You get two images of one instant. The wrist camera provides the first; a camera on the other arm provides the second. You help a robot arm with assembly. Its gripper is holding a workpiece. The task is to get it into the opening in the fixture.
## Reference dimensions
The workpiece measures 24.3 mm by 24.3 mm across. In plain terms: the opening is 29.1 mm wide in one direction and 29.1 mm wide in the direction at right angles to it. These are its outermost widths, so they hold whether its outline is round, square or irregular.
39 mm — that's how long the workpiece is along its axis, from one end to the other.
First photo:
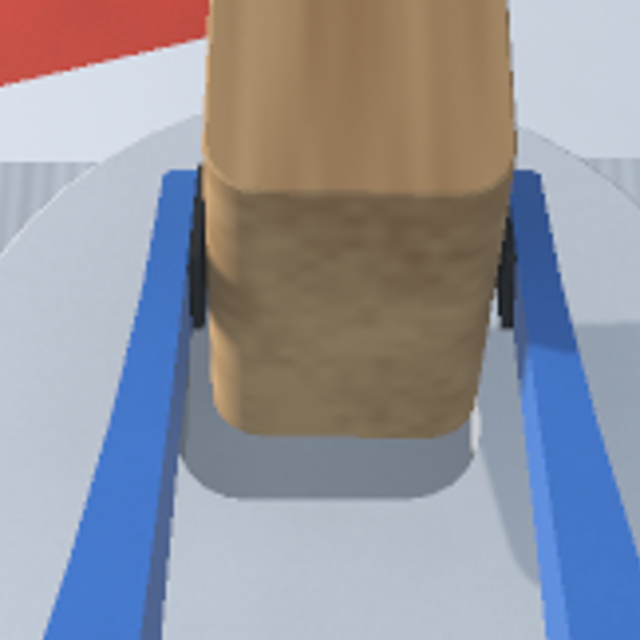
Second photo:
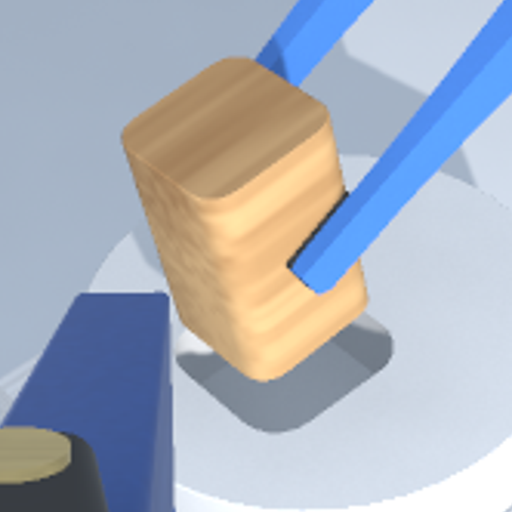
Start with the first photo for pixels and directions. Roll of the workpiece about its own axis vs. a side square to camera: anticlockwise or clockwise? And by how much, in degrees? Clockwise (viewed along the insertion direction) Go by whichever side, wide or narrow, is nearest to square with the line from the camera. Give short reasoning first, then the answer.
Across its leading end, its midline runs from [215, 321] to [473, 324]
Square to the camera, that would run from [216, 315] to [473, 330]
So it's rolled about 3° anticlockwise
=> anticlockwise, 3°
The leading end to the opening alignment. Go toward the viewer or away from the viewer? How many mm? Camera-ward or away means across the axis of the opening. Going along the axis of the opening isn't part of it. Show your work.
The first photo: leading end at [344, 323], opening at [327, 357]
The second photo: leading end at [272, 306], opening at [283, 347]
Let g be the gap along the axis, d the offset away from the first photo's camera, and s the offset to the right in the first photo
s ≈ 1.7 mm
In the first photo it looks 3.2 mm out along the axis: 0.42 g + 0.91 d - 0.01 s = 3.2
In the second photo it looks 6.7 mm out along the axis: 0.68 g - 0.42 d + 0.59 s = 6.7
Solving: g = 8.2 mm, d = -0.3 mm
=> away, 0.3 mm
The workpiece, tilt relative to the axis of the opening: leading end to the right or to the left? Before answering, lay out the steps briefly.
Leading end at [344, 323]
30 mm back along its center line: [355, 134]
If it were straight, that would be at [345, 161]
The difference has a component of 11.0 px to the right
At about 12.16 px/mm, that's 11.0 / 12.16 = 0.9 mm
Its rear end leans asin(0.9 / 30) = 2° that way, so its leading end points to the left
=> left
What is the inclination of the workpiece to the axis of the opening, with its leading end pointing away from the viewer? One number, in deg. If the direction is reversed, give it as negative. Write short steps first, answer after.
If it were straight, the workpiece would be seen about 26° from end-on
It's seen about 31° from end-on
Its rear end leans 31 - 26 = 5° away from the viewer, so its leading end points toward the viewer
=> -5
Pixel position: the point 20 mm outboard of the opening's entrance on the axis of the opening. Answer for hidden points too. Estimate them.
[326, 262]
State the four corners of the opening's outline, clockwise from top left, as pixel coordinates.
[183, 227], [470, 225], [483, 499], [172, 500]
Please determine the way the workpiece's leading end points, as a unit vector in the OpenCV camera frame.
[-0.03, 0.61, 0.79]
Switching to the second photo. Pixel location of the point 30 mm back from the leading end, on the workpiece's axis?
[236, 170]
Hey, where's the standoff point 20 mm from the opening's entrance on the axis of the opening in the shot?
[271, 258]
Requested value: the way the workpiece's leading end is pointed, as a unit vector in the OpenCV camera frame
[0.20, 0.69, 0.69]
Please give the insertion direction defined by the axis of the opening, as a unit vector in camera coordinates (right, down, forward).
[0.11, 0.73, 0.68]
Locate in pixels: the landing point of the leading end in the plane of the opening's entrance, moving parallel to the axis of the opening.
[277, 341]
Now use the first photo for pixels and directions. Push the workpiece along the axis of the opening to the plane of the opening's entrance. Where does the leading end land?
[344, 359]
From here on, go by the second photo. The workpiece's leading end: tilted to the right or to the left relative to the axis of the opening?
right
